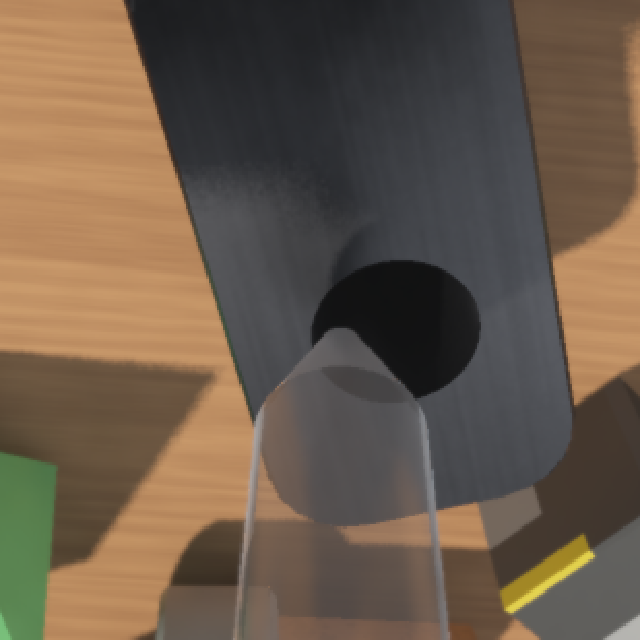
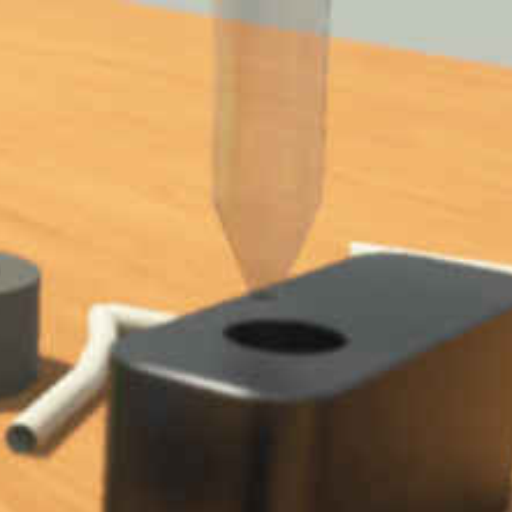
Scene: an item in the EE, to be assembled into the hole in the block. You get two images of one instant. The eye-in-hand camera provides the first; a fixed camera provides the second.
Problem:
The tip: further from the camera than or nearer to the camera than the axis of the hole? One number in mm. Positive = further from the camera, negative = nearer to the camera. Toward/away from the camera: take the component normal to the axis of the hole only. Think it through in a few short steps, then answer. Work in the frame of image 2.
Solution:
Image 2: tip at (264, 296), hole at (285, 336)
Image 1: tip at (340, 343), hole at (396, 333)
Let g be the gap along the axis, d the offset away from image 2's camera, and s the offset to the right in image 2
s ≈ -3.1 mm
In image 2 it looks 5.0 mm out along the axis: 0.96 g + 0.27 d = 5.0
In image 1 it looks 0.0 mm out along the axis: 0.58 g - 0.7 d - 0.41 s = 0.0
Solving: g = 3.8 mm, d = 5.0 mm
=> 5.0

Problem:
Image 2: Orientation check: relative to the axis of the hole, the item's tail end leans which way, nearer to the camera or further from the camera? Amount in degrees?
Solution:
2 deg further

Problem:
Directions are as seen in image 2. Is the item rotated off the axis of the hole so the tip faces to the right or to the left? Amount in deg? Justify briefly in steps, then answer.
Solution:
Tip at (264, 296)
30 mm back along its center line: (270, 59)
If it were straight, that would be at (285, 61)
The difference has a component of 15.2 px to the left
At about 8.02 px/mm, that's 15.2 / 8.02 = 1.9 mm
Its tail end leans asin(1.9 / 30) = 4° that way, so its tip points to the right
=> 4 deg right
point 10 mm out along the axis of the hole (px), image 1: (408, 398)
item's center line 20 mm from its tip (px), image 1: (341, 497)
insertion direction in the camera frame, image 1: [-0.07, -0.43, 0.90]
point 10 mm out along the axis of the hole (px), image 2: (292, 260)
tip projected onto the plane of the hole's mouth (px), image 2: (262, 324)
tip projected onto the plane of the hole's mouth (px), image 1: (337, 321)

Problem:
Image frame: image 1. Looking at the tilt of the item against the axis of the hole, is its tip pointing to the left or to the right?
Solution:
right

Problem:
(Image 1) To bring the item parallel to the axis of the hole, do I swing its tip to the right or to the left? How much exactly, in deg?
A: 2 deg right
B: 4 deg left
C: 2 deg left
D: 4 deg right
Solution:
B
